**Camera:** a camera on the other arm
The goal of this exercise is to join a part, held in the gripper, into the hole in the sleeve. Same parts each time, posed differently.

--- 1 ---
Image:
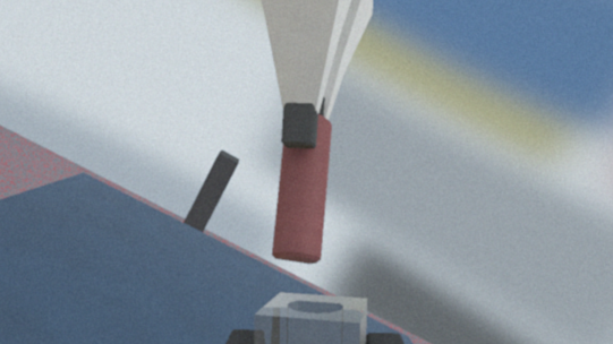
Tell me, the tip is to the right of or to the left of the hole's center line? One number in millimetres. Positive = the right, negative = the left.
-4.6

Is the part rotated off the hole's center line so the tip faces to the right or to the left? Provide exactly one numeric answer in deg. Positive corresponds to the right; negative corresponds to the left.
-3.9

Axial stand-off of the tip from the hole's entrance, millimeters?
10.7 mm

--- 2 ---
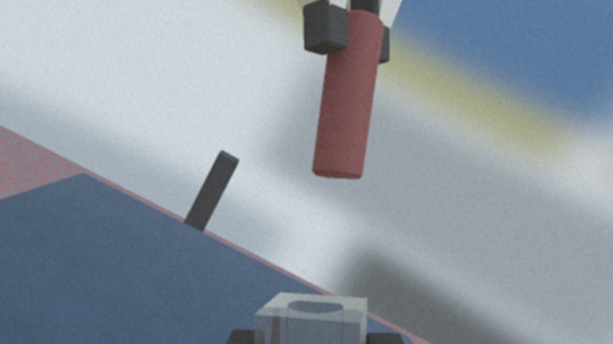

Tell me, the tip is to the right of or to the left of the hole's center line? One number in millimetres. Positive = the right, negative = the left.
4.1

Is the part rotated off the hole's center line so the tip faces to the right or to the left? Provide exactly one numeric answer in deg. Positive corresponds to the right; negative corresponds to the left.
-6.3

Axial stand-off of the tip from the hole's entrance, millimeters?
29.7 mm

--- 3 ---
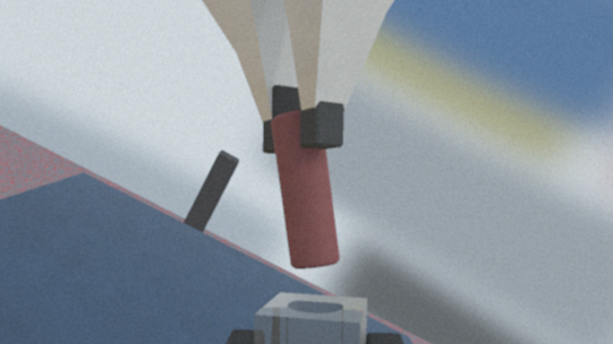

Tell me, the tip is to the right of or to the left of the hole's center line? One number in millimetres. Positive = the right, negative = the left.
-0.1

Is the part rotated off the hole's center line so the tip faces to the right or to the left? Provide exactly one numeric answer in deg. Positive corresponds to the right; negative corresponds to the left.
8.7

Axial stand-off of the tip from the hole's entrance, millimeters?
9.5 mm

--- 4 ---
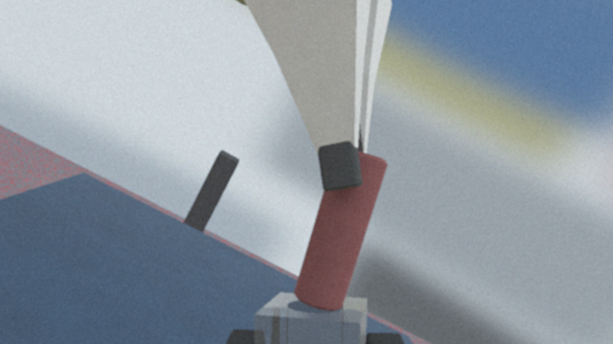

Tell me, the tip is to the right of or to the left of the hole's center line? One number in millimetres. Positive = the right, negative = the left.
0.4

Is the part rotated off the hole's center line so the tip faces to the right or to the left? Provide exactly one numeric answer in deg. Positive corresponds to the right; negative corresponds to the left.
-15.1

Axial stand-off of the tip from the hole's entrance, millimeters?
1.5 mm

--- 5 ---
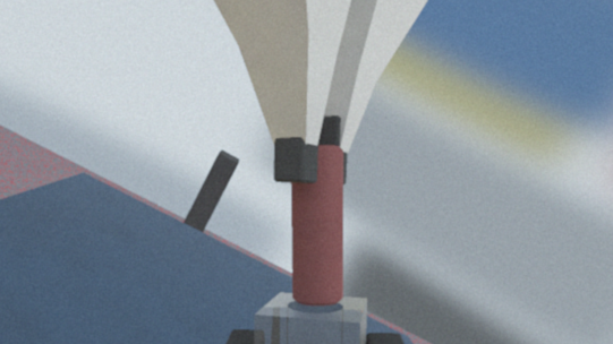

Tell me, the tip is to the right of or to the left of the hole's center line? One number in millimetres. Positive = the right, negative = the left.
0.5

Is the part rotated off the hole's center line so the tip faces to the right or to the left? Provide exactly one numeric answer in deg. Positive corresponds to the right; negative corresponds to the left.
1.6

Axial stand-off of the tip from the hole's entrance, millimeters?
1.7 mm

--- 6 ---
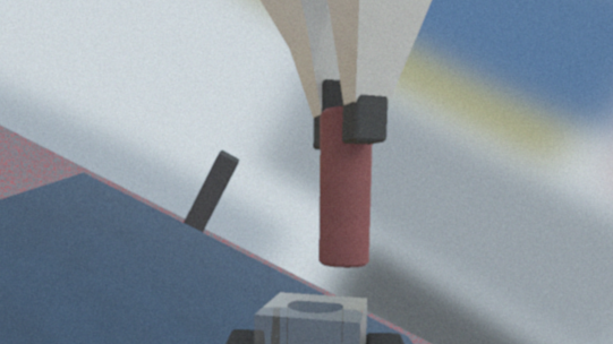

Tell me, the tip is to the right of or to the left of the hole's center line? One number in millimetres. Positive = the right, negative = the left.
6.3

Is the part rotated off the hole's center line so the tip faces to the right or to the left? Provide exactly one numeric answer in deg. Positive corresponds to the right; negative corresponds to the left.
0.5

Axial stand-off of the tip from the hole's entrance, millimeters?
9.9 mm

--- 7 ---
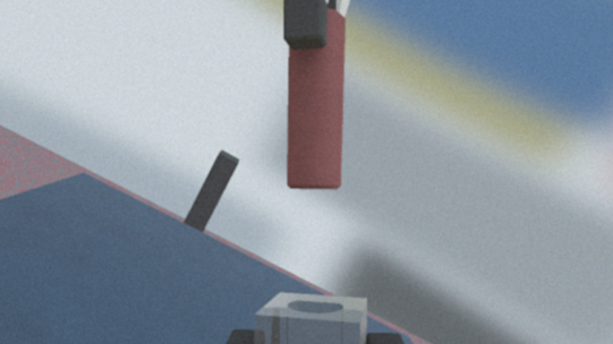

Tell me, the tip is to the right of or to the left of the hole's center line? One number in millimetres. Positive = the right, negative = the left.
-0.9

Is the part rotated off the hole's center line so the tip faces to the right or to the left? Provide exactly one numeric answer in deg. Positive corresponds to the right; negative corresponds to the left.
0.1

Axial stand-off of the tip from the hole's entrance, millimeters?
26.9 mm

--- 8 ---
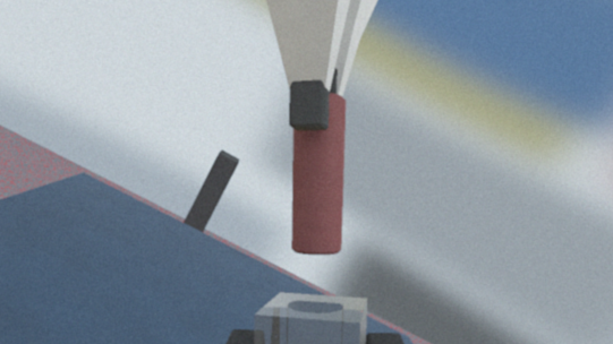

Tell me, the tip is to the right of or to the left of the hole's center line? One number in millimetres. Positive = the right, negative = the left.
0.0

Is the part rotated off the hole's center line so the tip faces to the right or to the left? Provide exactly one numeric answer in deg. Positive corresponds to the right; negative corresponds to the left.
0.0

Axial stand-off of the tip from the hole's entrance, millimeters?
12.6 mm
